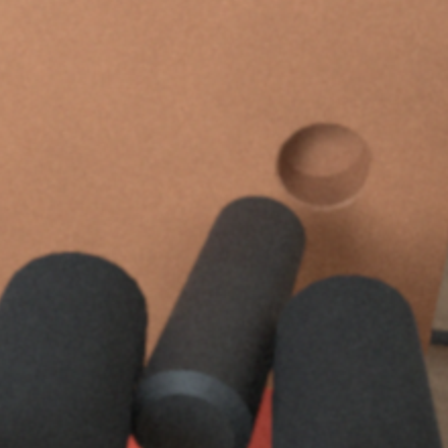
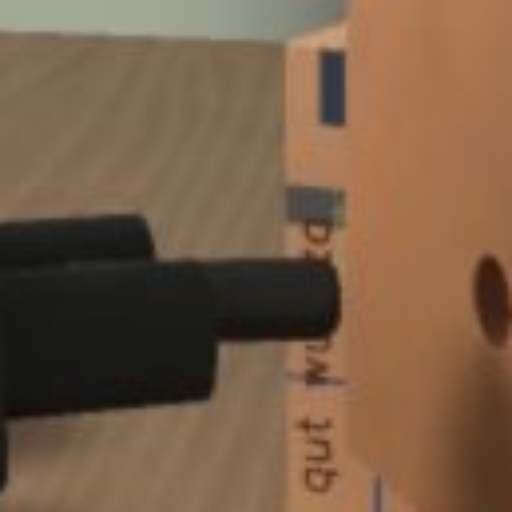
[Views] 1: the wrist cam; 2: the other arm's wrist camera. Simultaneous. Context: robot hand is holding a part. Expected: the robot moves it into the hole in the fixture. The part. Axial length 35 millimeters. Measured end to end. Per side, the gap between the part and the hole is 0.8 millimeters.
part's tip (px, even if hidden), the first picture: (261, 232)
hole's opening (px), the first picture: (324, 167)
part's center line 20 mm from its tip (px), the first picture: (223, 332)
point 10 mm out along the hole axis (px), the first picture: (327, 203)
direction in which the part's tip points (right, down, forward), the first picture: [0.10, -0.37, 0.92]
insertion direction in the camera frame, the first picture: [-0.06, -0.40, 0.91]
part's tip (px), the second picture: (335, 298)
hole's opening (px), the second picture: (491, 304)
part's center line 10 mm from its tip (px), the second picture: (258, 300)
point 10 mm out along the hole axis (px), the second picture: (419, 310)
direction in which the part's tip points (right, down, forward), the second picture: [0.94, -0.04, 0.34]
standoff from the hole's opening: 18.5 mm
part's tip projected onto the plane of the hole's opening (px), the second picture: (467, 287)
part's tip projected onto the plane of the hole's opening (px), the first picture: (263, 160)
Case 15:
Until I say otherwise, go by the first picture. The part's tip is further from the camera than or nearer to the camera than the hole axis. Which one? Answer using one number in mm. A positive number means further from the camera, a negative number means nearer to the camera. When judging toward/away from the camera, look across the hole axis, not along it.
-1.3
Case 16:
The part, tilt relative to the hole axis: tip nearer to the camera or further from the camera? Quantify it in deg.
1.8° further
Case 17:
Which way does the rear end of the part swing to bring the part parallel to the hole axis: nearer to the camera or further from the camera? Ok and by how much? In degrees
1.8° further
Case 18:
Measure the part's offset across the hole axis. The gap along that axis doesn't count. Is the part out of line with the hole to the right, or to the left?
left
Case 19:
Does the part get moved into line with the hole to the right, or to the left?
right
